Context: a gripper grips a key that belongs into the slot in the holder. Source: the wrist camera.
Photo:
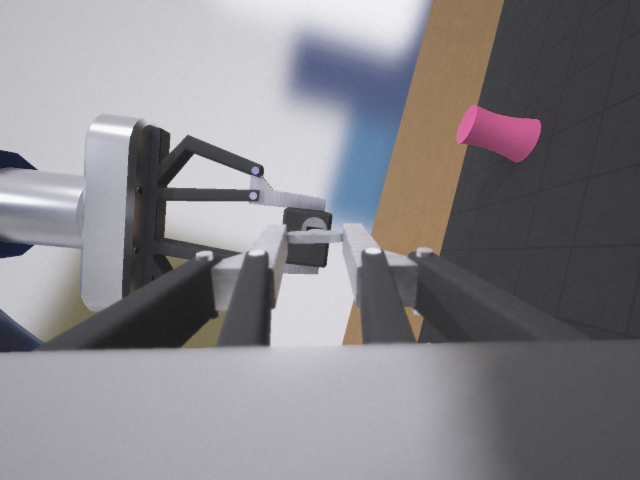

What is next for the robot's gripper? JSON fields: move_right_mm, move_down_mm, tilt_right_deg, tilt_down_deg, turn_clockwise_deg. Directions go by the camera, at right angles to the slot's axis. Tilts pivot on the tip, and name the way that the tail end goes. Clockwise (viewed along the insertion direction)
{"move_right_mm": -0.3, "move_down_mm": 0.0, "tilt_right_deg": 0, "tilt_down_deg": 0, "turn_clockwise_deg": 8}
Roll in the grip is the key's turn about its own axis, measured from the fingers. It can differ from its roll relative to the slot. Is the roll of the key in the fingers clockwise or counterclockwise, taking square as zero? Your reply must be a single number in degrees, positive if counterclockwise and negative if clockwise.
0
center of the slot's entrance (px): (314, 229)
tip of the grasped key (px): (314, 231)
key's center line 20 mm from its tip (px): (314, 234)
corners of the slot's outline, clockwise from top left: (306, 226), (322, 228), (321, 233), (306, 231)
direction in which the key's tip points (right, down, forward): [-0.02, -0.10, 0.99]
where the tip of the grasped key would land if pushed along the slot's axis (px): (314, 229)
